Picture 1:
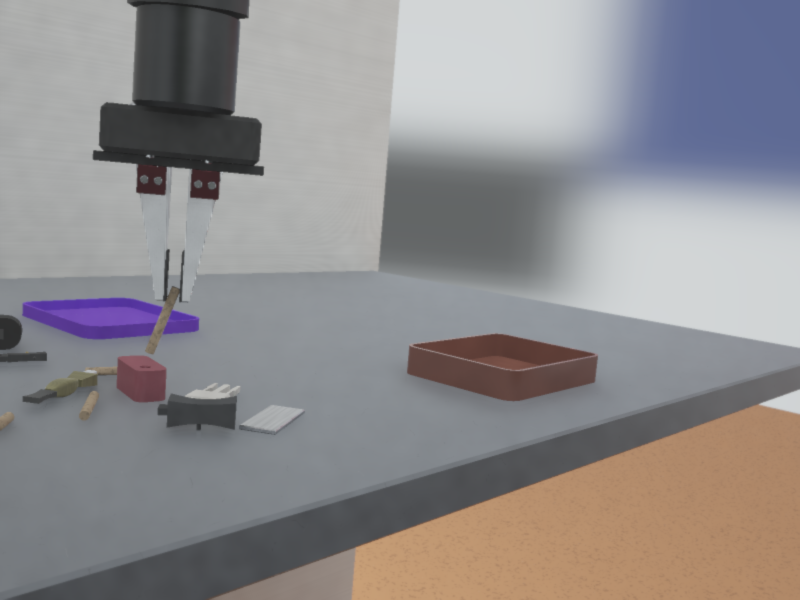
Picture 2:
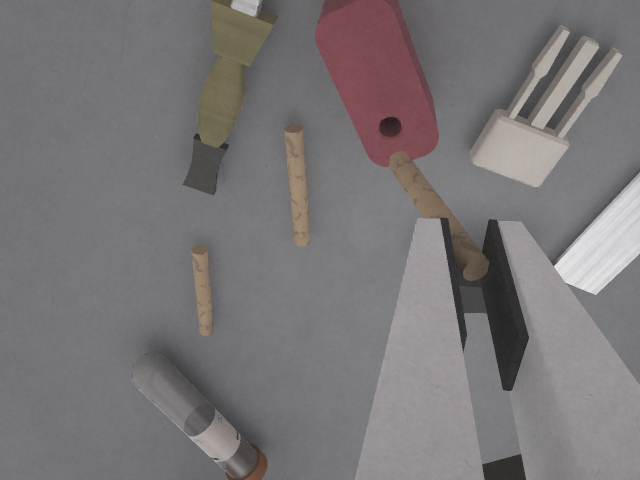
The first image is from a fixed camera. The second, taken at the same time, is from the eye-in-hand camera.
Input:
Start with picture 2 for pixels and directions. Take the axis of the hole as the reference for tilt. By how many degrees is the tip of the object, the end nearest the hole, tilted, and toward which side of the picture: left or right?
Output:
19° to the left
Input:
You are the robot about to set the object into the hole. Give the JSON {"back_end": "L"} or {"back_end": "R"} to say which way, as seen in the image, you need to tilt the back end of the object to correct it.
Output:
{"back_end": "L"}
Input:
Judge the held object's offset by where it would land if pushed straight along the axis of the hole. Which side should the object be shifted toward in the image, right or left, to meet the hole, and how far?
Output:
Left, 1.9 mm
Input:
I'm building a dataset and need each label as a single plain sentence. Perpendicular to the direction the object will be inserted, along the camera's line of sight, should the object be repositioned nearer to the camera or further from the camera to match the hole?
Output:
It should be repositioned nearer to the camera.
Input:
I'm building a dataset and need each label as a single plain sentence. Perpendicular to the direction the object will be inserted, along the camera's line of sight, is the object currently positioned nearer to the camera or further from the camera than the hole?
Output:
It is positioned further from the camera.
